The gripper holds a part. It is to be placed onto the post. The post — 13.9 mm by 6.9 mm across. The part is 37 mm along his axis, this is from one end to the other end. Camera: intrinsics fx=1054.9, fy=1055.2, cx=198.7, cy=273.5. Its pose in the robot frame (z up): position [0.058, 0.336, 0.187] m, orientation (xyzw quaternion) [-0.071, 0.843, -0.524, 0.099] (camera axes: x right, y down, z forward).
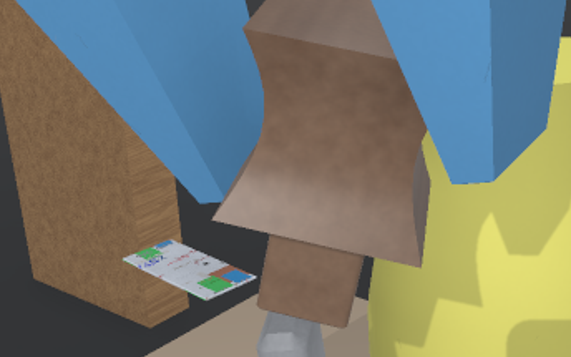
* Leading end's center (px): [310, 286]
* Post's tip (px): [285, 314]
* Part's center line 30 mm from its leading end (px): [356, 76]
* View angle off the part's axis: 62°
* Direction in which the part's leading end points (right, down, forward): [-0.14, 0.87, 0.47]
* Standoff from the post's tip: 2.1 mm
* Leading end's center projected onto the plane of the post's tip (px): [313, 300]

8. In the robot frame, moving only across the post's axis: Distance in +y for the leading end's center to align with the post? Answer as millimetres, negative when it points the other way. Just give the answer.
3.5

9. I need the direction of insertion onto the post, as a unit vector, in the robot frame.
[-0.11, 0.00, -0.99]

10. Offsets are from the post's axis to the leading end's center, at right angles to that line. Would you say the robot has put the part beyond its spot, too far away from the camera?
Yes

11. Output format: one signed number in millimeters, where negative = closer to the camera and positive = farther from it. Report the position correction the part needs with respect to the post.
-2.6

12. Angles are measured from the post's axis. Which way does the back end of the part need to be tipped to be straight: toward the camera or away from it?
The back end needs to be tipped away from the camera.

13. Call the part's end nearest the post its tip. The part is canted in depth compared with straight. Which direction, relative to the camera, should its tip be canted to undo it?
Toward the camera

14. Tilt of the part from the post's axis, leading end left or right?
Left

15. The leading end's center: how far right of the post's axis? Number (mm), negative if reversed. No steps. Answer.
4.1

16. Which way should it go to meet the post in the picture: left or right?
Left

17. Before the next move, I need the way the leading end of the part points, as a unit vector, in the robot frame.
[0.23, 0.00, -0.97]

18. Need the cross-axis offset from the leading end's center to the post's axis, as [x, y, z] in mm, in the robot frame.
[3.3, 3.5, -0.4]

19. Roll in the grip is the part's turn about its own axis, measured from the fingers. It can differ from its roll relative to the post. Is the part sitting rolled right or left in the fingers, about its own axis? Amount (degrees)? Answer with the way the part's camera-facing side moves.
Right, 31°
